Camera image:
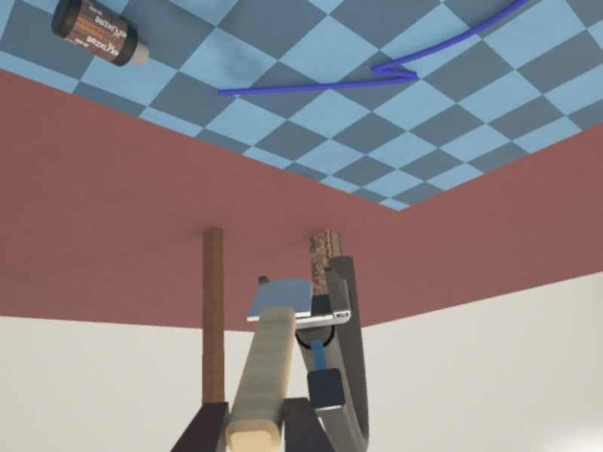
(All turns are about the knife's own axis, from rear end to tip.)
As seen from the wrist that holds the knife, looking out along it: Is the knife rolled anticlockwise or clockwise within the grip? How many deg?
5 deg anticlockwise
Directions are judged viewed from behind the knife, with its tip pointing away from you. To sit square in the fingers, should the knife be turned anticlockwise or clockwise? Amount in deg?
5 deg clockwise
